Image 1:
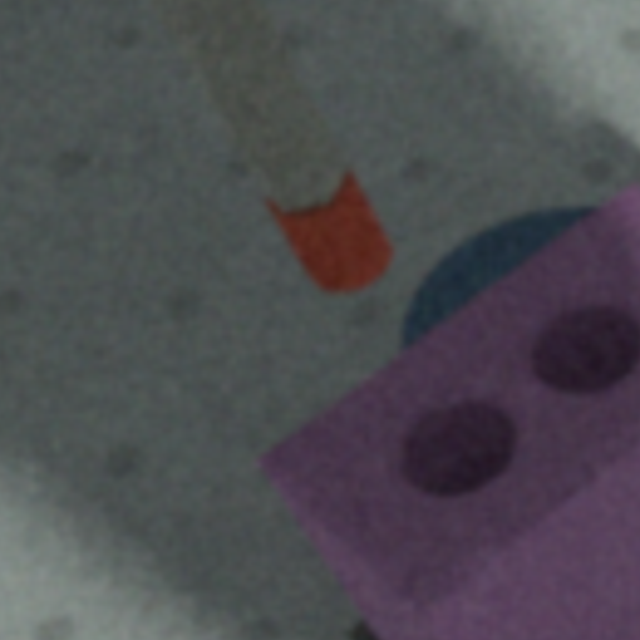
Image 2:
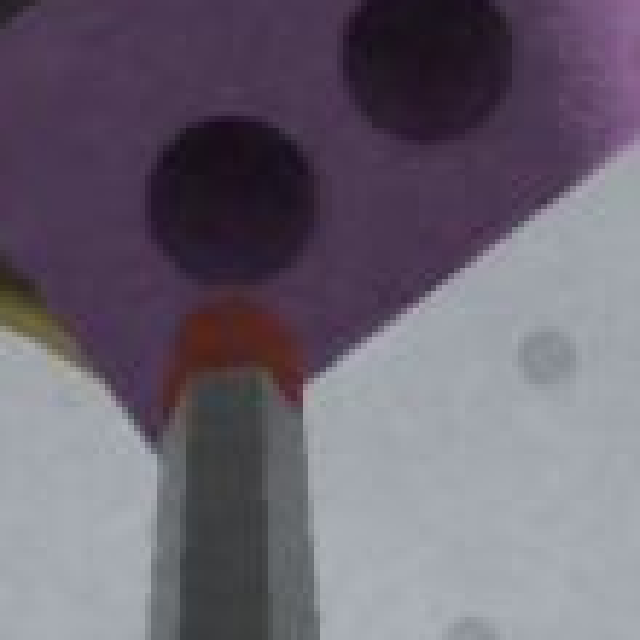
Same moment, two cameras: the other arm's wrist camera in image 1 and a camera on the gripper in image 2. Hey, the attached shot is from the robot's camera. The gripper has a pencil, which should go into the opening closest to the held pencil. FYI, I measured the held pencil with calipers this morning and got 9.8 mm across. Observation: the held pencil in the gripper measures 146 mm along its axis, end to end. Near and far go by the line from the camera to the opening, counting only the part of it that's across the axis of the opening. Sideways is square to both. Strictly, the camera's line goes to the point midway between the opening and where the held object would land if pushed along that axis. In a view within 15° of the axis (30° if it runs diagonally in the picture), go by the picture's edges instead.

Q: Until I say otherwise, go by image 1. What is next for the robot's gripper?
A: It's lined up and straight, so slide it straight in.
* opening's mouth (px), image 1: (456, 443)
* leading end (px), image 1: (353, 266)
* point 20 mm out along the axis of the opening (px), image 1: (403, 346)
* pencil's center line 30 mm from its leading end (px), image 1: (247, 76)
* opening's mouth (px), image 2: (232, 205)
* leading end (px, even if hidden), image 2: (232, 358)
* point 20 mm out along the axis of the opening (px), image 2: (232, 273)
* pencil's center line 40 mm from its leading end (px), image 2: (232, 584)
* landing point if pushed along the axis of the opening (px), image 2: (231, 221)
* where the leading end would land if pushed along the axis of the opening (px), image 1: (455, 452)
